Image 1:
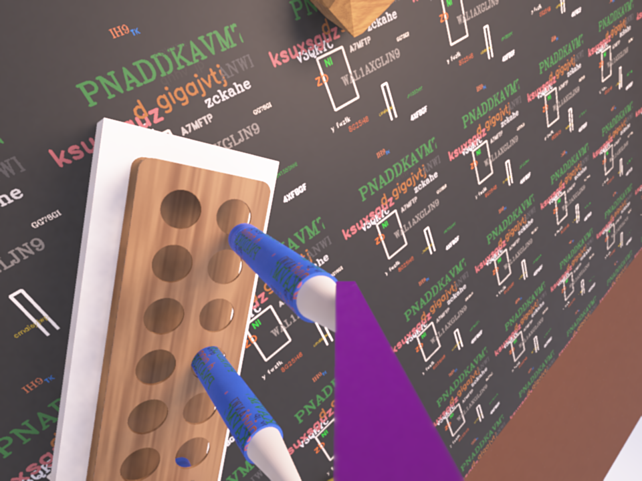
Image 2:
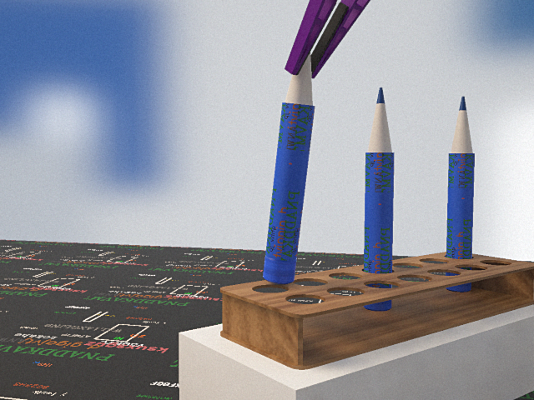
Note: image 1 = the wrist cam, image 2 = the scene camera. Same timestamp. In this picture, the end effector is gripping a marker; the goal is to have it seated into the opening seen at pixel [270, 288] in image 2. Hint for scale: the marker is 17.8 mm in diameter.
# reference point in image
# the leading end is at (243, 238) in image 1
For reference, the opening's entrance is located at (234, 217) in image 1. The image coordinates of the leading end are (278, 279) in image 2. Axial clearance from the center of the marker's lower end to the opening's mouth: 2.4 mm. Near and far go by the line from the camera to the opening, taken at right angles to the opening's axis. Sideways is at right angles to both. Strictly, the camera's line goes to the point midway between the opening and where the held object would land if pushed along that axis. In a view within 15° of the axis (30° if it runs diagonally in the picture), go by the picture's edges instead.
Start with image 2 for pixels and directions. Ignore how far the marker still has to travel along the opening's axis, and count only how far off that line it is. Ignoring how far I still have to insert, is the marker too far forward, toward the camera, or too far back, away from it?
It's too far back.
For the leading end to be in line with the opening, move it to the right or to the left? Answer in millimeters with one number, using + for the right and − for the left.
-4
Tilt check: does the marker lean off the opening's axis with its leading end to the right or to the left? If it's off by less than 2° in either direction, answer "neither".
left
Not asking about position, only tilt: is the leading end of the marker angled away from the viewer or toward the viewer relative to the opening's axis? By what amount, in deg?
5° away
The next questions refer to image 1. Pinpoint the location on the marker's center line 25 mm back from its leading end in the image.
(256, 248)
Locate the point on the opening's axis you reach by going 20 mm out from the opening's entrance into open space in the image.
(248, 222)
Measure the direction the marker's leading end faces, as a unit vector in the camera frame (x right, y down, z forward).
[-0.43, -0.21, 0.88]
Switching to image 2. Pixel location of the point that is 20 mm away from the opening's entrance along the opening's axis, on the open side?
(270, 252)
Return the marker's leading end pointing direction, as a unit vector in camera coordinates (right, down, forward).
[-0.11, 0.98, 0.16]
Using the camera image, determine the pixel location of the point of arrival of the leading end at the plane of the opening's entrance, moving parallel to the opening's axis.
(278, 283)
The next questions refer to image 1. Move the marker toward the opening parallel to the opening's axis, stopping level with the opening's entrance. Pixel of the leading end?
(242, 237)
